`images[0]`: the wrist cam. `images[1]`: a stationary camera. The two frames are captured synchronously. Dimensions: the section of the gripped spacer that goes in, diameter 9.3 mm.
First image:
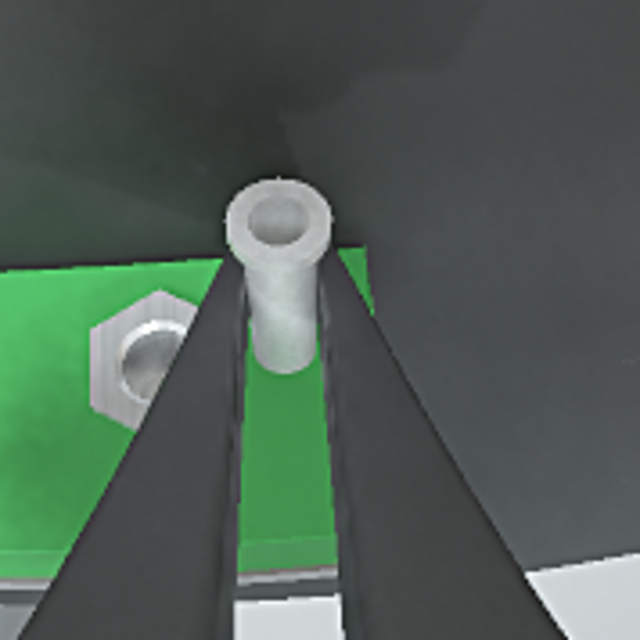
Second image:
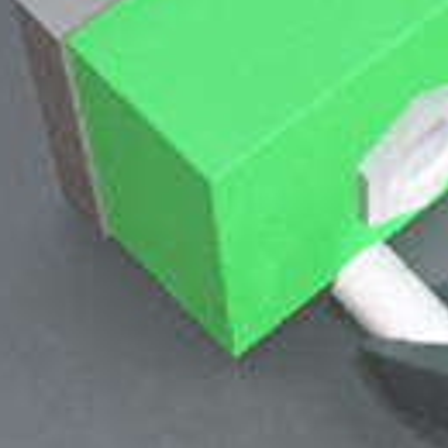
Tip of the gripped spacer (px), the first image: (284, 345)
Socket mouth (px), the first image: (160, 363)
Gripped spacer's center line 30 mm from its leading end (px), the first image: (278, 226)
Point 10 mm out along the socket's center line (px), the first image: (151, 338)
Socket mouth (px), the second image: (428, 156)
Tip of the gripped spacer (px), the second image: (358, 268)
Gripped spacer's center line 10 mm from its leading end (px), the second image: (410, 322)
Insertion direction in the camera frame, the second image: [-0.68, -0.65, 0.35]
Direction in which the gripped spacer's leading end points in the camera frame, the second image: [-0.68, -0.69, 0.25]
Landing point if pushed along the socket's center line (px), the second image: (322, 234)
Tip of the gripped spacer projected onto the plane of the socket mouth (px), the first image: (285, 361)
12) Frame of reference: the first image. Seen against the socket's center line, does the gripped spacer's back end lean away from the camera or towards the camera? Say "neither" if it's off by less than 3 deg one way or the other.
Away
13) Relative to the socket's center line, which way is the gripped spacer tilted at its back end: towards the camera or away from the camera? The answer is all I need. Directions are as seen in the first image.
Away
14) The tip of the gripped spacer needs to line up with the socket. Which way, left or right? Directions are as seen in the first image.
Left
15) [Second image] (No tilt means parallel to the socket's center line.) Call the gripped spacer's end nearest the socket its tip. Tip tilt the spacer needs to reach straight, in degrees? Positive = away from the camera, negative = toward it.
+6°
